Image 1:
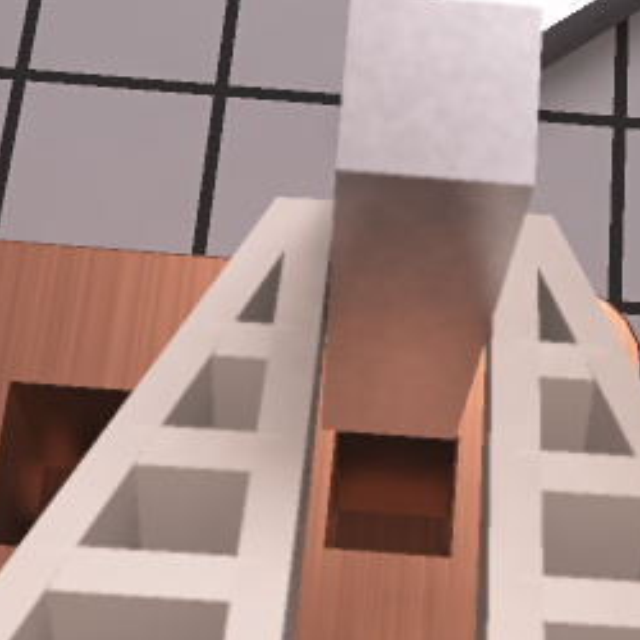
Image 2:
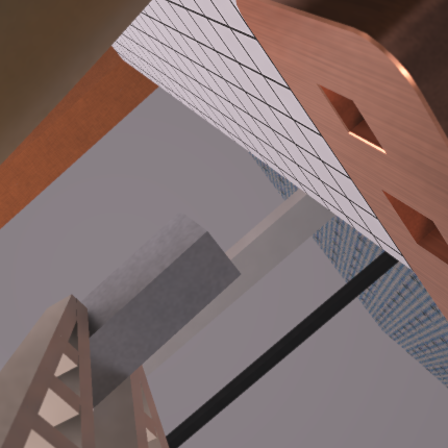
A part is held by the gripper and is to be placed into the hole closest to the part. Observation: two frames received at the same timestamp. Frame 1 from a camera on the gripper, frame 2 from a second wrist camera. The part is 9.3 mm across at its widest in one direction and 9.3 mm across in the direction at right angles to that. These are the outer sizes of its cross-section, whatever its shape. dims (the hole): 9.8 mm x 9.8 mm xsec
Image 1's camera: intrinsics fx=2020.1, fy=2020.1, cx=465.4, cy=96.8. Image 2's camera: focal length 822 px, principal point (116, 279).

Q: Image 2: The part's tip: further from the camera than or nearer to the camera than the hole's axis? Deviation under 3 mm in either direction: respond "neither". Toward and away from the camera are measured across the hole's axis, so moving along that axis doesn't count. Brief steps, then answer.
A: Image 2: tip at (210, 242), hole at (350, 117)
Image 1: tip at (392, 369), hole at (392, 491)
Let g be the gap along the axis, d the offset away from image 2's camera, and s the offset downward in image 2
s ≈ 0.3 mm
In image 2 it looks 26.0 mm out along the axis: 0.97 g + 0.24 d = 26.0
In image 1 it looks 8.4 mm out along the axis: 0.3 g + 0.81 d - 0.51 s = 8.4
Solving: g = 26.6 mm, d = 0.7 mm
Answer: neither
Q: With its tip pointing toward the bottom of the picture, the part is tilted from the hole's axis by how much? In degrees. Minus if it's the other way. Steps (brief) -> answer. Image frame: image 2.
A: Tip at (210, 242)
20 mm back along its center line: (109, 333)
If it were straight, that would be at (108, 330)
The difference has a component of 2.8 px toward the bottom of the picture
At about 6.76 px/mm, that's 2.8 / 6.76 = 0.4 mm
Its tail end leans asin(0.4 / 20) = 1° that way, so its tip points toward the top of the picture
Answer: -1
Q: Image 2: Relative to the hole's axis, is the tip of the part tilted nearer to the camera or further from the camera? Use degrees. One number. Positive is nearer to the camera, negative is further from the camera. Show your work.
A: If it were straight, the part would be seen about 89° from end-on
It's seen about 83° from end-on
Its tail end leans 89 - 83 = 6° nearer to the camera, so its tip points further from the camera
Answer: -6
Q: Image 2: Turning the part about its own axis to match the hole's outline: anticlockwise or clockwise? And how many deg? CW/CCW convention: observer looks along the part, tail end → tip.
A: 1° clockwise
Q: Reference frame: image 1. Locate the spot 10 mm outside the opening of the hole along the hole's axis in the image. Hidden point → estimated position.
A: (395, 451)
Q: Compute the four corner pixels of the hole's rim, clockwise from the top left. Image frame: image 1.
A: (338, 429), (456, 438), (448, 555), (326, 545)
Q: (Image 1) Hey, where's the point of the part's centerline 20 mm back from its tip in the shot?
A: (407, 280)
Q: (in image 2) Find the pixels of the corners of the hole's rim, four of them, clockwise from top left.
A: (317, 84), (352, 101), (384, 152), (348, 132)
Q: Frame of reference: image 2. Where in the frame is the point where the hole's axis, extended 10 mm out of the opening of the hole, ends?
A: (296, 164)
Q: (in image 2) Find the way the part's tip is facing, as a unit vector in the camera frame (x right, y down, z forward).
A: [0.74, -0.67, 0.00]
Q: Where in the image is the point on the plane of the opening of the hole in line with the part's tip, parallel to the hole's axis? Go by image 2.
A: (351, 120)
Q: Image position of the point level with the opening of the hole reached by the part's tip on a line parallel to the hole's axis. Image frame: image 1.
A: (385, 485)
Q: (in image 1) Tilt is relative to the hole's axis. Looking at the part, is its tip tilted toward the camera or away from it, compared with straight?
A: away
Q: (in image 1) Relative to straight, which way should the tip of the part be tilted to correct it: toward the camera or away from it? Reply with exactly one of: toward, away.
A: toward
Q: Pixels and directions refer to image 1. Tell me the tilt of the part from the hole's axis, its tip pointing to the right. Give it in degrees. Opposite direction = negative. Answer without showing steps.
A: -2
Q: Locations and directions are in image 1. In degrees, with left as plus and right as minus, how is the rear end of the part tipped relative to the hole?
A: -2°
